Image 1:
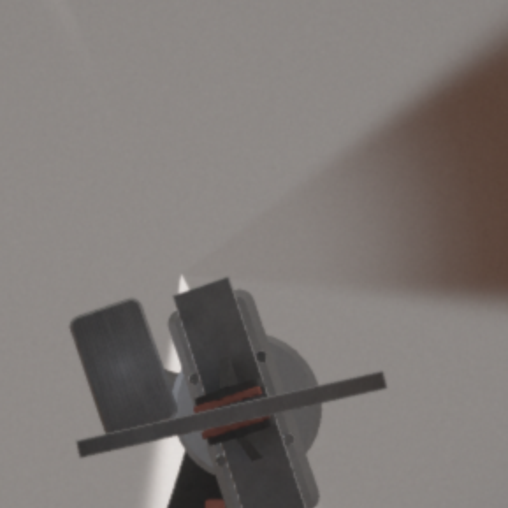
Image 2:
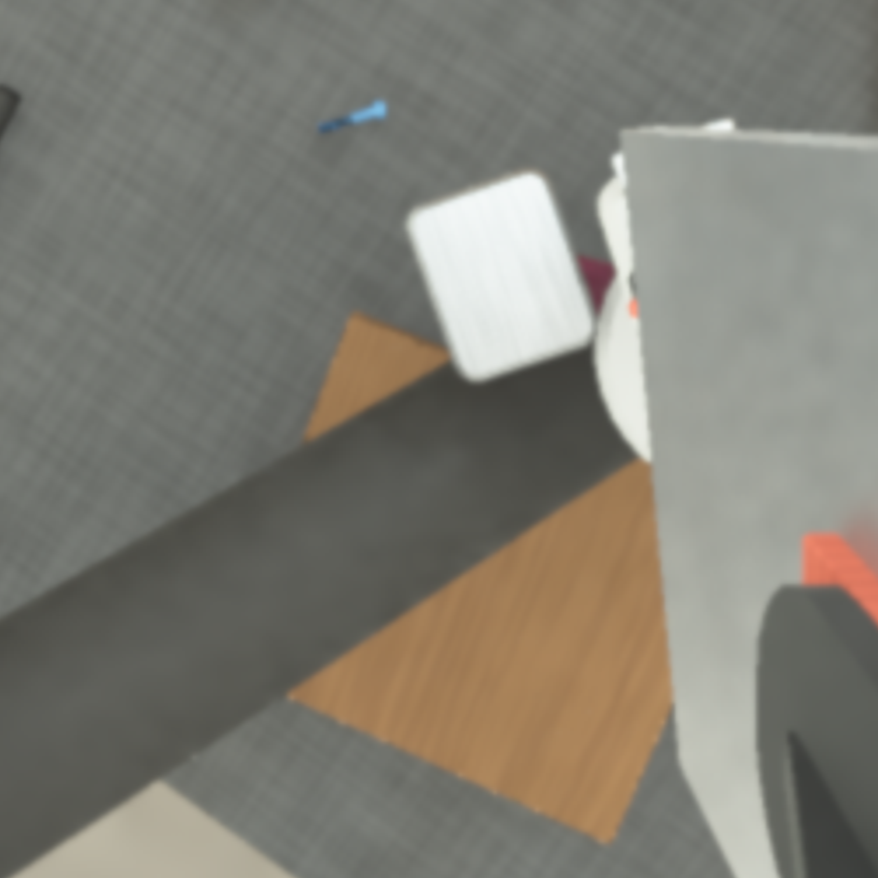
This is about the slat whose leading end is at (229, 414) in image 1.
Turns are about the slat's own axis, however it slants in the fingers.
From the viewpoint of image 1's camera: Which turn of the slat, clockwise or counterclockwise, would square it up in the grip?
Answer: counterclockwise
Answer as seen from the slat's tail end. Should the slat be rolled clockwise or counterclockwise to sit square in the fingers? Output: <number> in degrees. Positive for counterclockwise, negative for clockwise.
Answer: -5
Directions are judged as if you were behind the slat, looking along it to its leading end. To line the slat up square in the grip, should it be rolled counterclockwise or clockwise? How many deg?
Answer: clockwise, 5 degrees
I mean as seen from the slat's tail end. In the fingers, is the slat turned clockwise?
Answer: no
